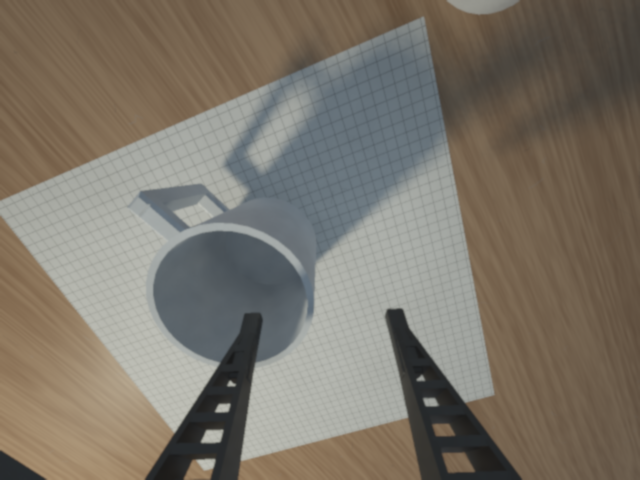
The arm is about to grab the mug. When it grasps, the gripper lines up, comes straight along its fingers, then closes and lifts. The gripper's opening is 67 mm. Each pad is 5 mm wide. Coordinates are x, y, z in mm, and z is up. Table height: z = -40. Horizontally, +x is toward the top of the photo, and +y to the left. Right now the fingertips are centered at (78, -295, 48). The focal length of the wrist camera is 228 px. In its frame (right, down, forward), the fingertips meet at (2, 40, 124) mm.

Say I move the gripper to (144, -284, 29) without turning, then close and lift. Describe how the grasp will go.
A finger hits the mug on the way in.

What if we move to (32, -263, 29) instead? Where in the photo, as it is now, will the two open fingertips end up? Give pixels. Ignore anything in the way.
(227, 355) and (325, 352)

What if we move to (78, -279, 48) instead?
(234, 316) and (356, 312)

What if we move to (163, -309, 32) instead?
(285, 150) and (418, 145)

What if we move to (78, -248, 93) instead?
(100, 395) and (289, 389)
